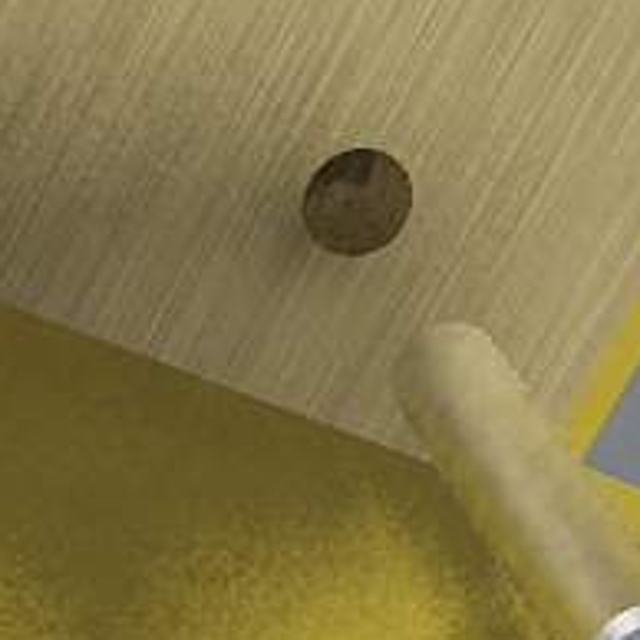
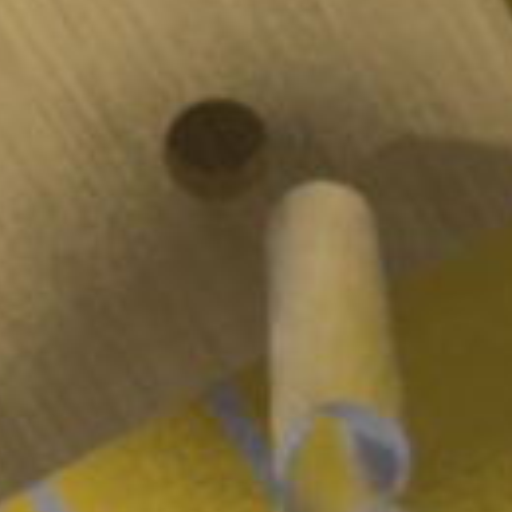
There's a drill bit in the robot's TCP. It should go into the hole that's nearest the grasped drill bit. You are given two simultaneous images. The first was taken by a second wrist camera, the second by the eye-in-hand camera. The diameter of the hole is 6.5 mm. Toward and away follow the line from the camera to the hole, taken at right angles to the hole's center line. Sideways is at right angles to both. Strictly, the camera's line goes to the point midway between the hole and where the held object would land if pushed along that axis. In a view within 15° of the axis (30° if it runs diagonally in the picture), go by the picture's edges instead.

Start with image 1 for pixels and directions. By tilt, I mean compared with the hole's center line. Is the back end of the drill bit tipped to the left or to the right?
left
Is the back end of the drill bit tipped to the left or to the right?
left
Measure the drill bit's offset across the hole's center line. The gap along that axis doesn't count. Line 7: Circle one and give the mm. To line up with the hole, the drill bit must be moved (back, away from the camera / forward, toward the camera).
Forward, toward the camera, 5 mm
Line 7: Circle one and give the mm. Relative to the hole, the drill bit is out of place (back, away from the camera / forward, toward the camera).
Back, away from the camera, 5 mm
